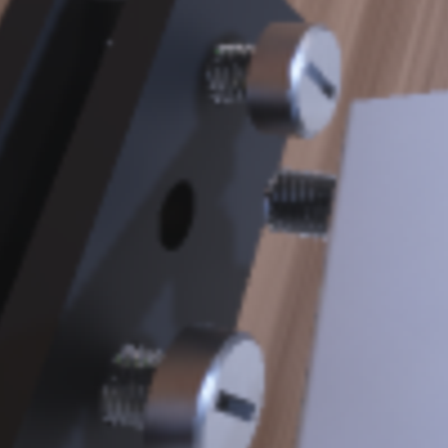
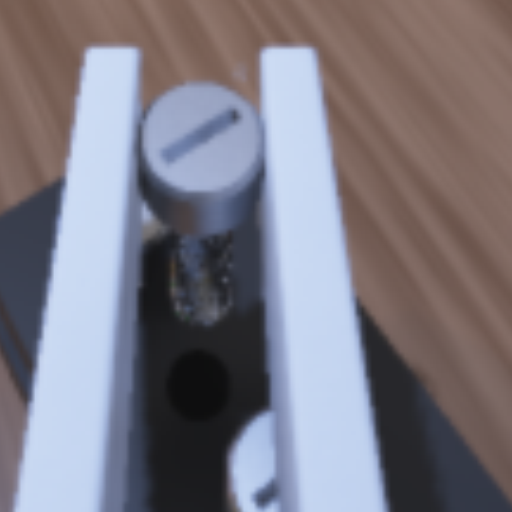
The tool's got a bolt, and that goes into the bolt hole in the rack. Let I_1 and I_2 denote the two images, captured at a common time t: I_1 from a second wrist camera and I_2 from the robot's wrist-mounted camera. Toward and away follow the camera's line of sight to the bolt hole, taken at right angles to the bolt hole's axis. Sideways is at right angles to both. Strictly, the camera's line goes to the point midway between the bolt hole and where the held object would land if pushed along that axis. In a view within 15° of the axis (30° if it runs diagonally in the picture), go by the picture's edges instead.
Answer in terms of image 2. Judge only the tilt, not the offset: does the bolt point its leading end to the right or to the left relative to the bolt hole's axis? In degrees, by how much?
0°
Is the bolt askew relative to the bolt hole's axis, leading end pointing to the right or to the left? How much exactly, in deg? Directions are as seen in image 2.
0°
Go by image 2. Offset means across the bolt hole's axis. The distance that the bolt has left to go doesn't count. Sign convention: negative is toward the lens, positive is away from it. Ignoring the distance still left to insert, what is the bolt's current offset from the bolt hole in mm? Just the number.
4
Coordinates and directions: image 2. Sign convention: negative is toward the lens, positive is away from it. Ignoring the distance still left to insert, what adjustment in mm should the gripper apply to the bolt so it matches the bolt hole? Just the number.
-4
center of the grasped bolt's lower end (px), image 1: (276, 199)
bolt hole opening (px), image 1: (177, 215)
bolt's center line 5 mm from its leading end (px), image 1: (321, 205)
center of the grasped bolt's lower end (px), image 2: (200, 295)
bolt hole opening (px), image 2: (198, 385)
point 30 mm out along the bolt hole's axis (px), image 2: (198, 215)
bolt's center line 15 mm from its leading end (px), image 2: (200, 208)
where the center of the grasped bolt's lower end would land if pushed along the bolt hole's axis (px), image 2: (200, 342)
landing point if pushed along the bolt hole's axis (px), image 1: (198, 189)
